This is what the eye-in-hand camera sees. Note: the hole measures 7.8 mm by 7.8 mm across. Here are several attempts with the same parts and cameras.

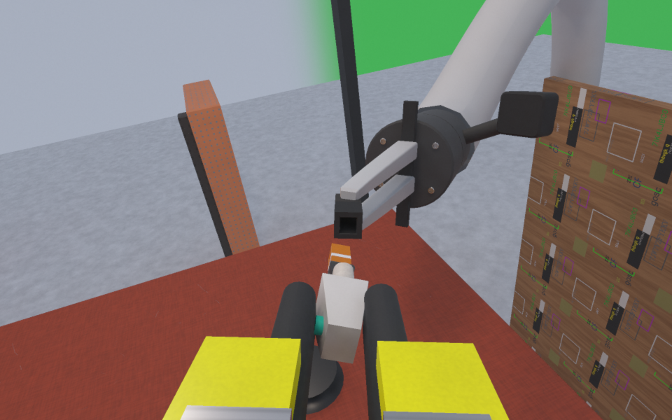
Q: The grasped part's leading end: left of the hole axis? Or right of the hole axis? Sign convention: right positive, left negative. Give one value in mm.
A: -3.9

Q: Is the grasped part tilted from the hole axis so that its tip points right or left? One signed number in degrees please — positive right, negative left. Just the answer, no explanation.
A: -1

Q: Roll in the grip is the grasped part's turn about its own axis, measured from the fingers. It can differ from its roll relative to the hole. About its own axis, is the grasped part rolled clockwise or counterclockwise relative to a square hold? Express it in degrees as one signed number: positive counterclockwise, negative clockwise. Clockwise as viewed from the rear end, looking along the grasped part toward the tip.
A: -10

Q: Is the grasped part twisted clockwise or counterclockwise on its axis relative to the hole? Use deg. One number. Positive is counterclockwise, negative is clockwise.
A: -10

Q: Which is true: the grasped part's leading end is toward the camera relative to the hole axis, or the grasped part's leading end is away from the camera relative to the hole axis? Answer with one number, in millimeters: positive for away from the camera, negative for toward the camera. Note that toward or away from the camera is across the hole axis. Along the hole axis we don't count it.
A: 2.0

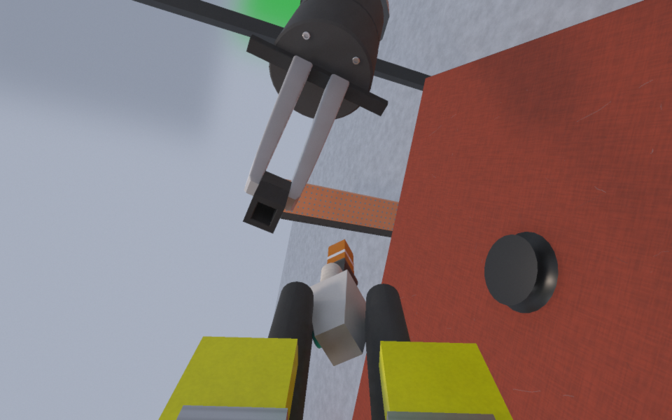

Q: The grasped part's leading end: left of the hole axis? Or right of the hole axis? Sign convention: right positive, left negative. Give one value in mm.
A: 32.4

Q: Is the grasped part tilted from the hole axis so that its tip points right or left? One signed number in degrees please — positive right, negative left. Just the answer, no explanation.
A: 3

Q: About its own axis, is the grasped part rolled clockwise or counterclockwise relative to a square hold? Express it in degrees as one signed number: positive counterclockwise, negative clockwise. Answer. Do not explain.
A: 29

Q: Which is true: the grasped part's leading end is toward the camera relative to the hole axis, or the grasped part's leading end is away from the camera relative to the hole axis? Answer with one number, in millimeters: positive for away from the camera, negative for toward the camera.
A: 9.1

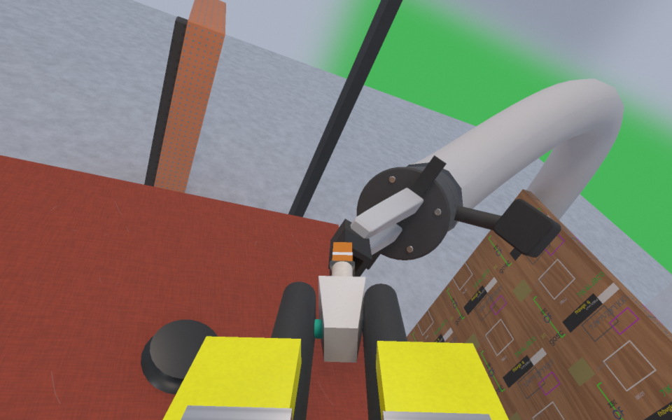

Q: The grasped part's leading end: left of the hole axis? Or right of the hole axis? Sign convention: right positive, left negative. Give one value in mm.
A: -3.0

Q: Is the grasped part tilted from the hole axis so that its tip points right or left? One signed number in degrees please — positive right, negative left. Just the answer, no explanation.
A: 0

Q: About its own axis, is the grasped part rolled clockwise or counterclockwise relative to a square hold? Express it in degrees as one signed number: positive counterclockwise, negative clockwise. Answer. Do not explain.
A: 0

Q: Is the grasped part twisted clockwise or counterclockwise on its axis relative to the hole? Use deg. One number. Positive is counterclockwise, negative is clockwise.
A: 31

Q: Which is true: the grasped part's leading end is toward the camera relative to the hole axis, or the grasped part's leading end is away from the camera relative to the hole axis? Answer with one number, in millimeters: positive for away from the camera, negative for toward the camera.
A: -6.3

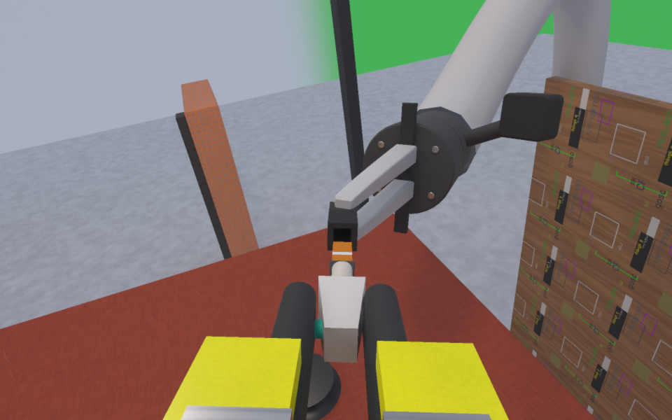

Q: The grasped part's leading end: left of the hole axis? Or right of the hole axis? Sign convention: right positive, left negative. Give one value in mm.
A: 0.0

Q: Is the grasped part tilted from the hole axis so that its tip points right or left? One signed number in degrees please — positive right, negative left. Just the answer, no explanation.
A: 0

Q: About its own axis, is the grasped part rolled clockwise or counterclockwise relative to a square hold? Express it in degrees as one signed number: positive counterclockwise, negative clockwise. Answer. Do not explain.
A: 0

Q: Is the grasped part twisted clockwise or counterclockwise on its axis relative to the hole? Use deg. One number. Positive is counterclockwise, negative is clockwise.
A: 0

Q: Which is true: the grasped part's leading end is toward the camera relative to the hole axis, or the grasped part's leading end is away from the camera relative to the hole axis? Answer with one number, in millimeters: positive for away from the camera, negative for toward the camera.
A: 0.0
